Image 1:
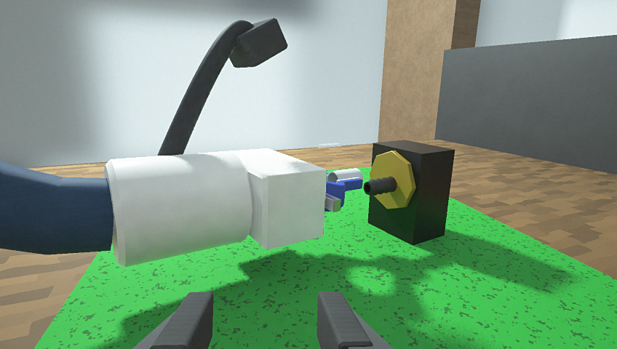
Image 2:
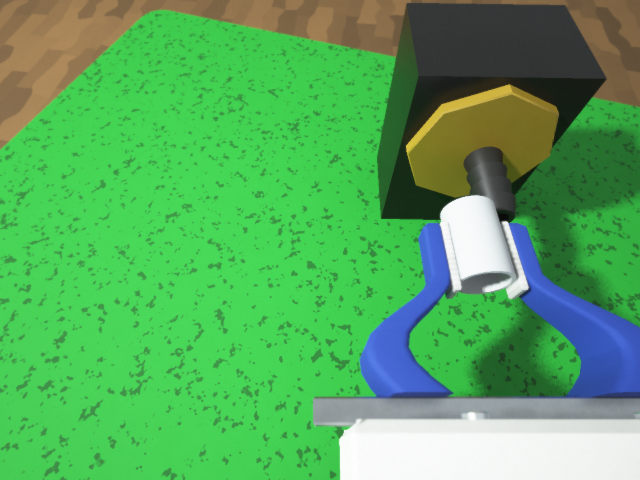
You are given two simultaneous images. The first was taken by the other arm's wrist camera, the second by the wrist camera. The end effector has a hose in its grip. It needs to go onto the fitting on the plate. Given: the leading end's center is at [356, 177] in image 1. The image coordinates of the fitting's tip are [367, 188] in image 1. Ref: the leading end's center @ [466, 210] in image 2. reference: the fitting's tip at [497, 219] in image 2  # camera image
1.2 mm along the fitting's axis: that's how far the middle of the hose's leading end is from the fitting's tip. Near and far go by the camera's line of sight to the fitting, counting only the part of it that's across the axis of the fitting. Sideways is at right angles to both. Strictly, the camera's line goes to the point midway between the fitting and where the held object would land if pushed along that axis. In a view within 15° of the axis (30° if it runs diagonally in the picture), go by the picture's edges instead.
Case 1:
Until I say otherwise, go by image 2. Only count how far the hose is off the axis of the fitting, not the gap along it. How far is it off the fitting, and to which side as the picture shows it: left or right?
8.7 mm to the left
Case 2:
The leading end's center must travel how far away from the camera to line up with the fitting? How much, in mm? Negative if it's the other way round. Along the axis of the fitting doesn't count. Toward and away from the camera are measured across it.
11.5
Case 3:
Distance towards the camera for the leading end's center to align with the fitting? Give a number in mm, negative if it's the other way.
-11.5
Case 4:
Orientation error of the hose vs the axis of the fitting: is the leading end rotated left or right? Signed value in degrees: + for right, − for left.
-2
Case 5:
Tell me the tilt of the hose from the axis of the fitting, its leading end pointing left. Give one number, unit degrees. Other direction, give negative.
2
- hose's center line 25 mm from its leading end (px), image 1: [333, 181]
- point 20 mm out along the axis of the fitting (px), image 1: [348, 191]
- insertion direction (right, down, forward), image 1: [0.85, -0.12, 0.52]
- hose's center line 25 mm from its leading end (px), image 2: [484, 281]
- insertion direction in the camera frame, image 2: [0.03, -0.88, 0.48]
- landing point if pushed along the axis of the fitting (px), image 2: [465, 207]
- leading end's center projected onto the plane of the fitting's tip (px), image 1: [357, 177]
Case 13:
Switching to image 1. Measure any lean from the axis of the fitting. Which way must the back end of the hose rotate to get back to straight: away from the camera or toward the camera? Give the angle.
Away from the camera, 2°
